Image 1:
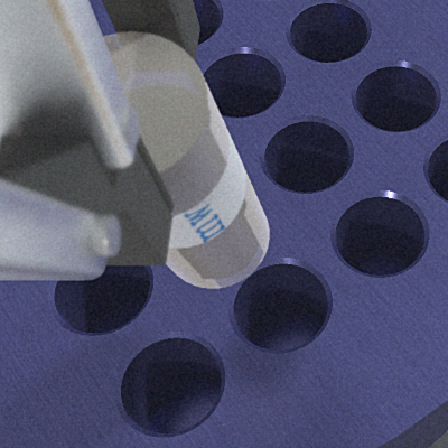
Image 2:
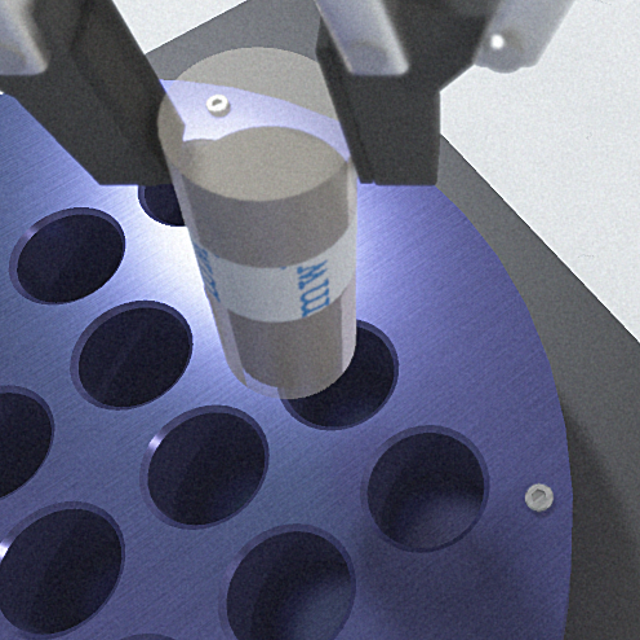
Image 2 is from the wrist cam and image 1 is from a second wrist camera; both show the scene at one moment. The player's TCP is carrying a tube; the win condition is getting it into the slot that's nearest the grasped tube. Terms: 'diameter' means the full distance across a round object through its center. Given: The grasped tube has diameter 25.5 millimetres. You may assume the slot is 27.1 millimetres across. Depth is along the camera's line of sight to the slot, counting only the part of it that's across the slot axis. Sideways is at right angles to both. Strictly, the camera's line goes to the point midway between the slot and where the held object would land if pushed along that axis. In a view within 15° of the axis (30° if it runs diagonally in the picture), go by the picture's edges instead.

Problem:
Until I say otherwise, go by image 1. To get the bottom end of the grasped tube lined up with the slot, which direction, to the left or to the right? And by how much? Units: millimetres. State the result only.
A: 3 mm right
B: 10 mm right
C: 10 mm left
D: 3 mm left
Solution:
B

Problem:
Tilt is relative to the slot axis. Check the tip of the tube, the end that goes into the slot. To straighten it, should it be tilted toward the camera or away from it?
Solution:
Toward the camera

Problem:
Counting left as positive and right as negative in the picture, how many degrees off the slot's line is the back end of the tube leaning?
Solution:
4°

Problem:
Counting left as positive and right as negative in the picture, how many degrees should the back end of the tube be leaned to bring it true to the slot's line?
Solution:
-4°
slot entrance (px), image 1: (280, 303)
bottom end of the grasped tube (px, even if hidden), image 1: (216, 237)
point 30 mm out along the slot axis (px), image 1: (267, 256)
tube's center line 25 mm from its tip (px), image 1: (192, 203)
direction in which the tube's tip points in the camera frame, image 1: [-0.02, 0.28, 0.96]
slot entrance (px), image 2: (338, 372)
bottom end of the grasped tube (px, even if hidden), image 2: (290, 340)
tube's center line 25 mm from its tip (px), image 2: (282, 281)
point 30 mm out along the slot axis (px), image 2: (308, 317)
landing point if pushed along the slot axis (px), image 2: (334, 413)
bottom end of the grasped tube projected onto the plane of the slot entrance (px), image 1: (242, 304)

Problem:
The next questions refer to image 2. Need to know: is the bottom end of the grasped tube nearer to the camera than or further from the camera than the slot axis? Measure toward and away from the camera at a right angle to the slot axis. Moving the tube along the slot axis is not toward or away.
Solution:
nearer
